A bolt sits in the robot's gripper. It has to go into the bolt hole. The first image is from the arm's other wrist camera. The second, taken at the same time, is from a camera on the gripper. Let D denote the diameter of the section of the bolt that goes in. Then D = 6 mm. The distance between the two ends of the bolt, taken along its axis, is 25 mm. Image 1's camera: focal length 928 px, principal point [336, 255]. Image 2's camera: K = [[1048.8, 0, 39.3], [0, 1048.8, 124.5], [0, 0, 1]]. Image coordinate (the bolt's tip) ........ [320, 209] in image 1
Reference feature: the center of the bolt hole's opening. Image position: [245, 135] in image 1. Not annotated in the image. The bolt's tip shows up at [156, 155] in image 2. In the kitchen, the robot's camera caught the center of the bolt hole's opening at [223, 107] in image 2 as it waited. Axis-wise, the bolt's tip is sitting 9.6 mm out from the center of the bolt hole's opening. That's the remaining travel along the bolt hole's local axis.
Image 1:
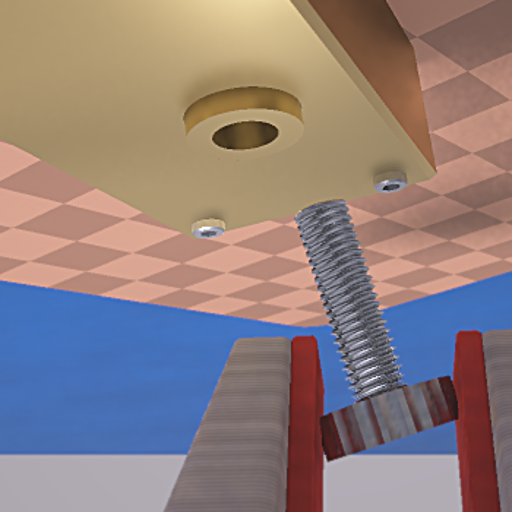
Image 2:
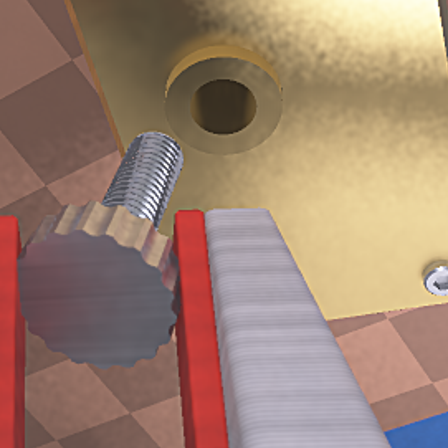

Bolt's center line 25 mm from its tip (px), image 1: [395, 439]
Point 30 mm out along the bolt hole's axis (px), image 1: [279, 411]
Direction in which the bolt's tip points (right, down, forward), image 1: [-0.31, -0.93, 0.20]
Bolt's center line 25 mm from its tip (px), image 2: [91, 301]
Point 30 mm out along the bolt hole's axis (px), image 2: [224, 293]
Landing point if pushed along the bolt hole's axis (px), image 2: [160, 105]
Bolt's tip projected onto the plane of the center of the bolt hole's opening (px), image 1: [308, 126]
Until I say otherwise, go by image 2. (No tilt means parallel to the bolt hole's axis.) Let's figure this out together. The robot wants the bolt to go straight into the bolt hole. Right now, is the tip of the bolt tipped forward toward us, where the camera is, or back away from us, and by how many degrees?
Back away from us, 5 degrees.
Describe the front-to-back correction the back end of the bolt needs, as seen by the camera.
Leaning away from the camera
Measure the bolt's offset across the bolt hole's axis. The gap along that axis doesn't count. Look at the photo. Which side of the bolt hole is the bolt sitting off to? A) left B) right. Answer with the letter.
A
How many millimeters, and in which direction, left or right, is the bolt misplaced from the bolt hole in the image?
6.9 mm, left
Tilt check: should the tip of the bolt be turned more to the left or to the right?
left
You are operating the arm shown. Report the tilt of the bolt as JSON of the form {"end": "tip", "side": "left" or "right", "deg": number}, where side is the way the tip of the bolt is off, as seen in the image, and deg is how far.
{"end": "tip", "side": "right", "deg": 10}
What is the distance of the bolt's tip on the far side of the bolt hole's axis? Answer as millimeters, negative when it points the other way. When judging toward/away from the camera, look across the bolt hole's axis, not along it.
+0.1
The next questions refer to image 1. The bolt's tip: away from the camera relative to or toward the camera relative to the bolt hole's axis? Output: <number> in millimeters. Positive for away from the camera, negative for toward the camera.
-0.4
